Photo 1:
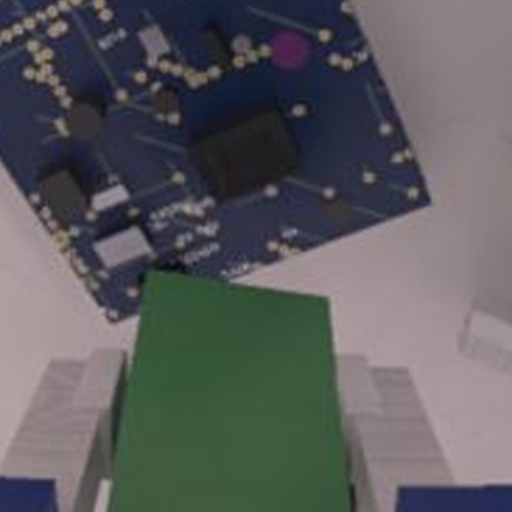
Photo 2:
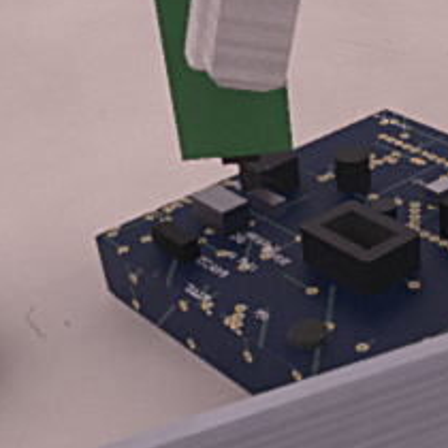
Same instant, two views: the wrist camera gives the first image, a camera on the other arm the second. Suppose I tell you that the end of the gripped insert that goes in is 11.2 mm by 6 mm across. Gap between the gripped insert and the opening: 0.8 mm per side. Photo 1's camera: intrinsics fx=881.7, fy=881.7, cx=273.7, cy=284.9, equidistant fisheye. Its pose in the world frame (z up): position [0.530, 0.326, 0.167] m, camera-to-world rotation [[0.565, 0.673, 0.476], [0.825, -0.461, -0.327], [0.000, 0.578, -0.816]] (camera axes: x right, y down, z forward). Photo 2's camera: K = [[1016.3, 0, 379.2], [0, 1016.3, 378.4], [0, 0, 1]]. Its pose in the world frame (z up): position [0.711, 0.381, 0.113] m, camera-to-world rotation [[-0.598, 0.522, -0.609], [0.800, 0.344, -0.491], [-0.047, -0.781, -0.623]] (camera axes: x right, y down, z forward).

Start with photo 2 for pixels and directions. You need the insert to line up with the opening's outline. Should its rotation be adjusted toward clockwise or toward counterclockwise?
It should be adjusted toward counterclockwise.
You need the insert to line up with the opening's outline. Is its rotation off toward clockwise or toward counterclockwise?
It's off toward clockwise.
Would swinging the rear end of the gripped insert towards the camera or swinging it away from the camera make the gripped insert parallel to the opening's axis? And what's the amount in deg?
1° away
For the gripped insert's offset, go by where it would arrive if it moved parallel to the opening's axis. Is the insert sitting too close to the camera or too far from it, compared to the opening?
Too close
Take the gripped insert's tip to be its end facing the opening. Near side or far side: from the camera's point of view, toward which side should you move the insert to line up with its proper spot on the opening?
Far side
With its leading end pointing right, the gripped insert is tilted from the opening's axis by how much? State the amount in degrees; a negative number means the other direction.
-1
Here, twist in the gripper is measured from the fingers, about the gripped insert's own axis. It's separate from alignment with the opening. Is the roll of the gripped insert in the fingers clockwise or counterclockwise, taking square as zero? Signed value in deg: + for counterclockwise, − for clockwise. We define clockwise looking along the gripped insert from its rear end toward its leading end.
-8
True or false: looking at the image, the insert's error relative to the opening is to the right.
False
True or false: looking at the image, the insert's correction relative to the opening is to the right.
True
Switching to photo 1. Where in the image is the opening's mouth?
x=245, y=159
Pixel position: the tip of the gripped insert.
x=232, y=300
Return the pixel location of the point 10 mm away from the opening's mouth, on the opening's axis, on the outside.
x=243, y=185
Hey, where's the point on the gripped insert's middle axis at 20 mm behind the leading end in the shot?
x=229, y=373
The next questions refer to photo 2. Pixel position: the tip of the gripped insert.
x=239, y=148
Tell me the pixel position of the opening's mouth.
x=359, y=229
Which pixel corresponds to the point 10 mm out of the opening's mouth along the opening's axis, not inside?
x=355, y=178
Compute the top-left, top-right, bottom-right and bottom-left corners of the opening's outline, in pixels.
x=319, y=225, x=351, y=209, x=399, y=233, x=367, y=250
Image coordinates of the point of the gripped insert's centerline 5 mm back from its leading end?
x=236, y=120
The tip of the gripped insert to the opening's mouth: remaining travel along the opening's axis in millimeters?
18.4 mm
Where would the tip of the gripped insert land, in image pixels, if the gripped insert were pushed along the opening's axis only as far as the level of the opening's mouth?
x=253, y=245
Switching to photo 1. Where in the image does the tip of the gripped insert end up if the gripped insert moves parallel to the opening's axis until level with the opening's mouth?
x=235, y=244
